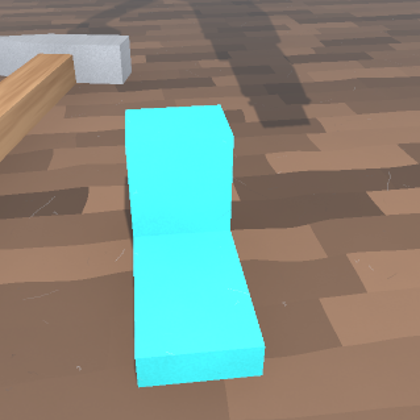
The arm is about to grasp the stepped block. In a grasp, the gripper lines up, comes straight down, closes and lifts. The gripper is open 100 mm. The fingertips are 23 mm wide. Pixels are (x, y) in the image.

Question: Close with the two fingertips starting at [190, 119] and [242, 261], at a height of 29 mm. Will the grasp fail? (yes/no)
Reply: no
